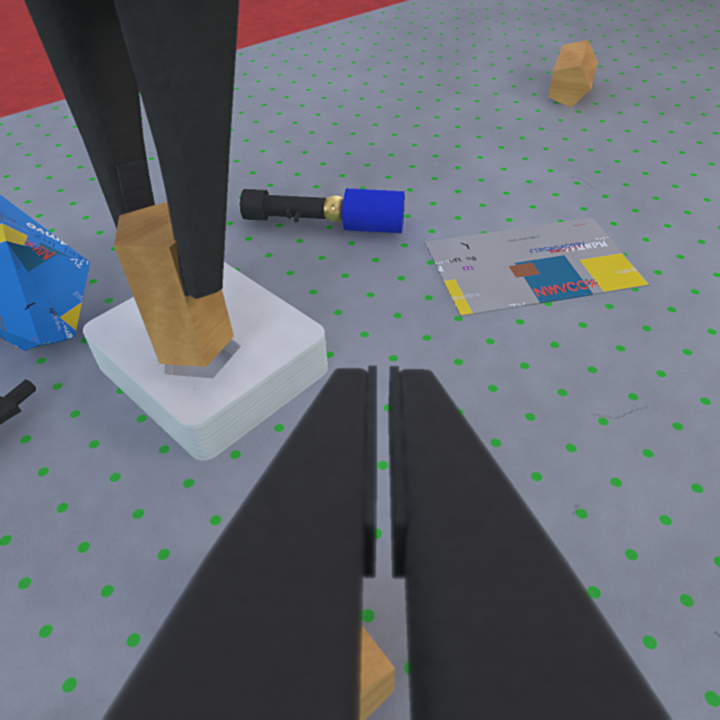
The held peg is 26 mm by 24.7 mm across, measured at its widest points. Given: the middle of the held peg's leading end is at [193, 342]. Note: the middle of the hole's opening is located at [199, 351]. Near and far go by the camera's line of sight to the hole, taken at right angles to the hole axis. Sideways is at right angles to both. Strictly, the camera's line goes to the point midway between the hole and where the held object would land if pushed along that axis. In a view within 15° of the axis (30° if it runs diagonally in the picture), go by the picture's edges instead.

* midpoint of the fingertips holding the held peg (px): [175, 281]
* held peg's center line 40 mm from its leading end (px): [161, 243]
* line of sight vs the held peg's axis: 50°
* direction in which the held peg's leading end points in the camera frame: [0.05, 0.72, 0.69]
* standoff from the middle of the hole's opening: 9.3 mm
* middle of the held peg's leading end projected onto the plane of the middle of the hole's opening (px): [199, 361]
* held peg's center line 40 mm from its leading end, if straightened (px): [164, 244]
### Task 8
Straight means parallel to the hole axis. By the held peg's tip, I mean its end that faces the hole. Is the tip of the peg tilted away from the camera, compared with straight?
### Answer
No
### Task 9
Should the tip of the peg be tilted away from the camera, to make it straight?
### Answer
Yes
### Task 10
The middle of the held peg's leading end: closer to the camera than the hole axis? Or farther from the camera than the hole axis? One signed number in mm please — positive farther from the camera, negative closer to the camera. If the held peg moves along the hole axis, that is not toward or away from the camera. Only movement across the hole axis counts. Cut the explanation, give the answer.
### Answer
-4.8
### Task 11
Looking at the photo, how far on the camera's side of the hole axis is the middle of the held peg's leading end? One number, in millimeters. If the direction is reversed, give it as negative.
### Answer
4.8
